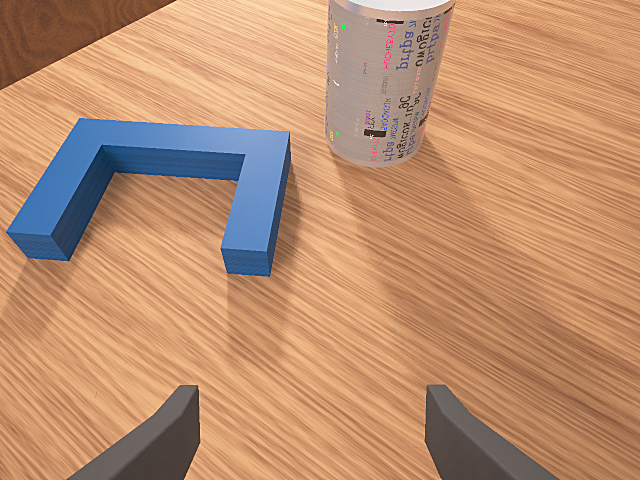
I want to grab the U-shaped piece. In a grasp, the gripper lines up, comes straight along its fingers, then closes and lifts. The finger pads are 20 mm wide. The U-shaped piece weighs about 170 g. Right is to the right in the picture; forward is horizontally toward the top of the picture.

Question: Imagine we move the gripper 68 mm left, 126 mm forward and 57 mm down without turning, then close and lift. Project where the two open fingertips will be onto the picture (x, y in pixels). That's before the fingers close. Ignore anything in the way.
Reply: (137, 226) and (263, 226)

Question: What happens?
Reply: A finger hits the U-shaped piece on the way in.
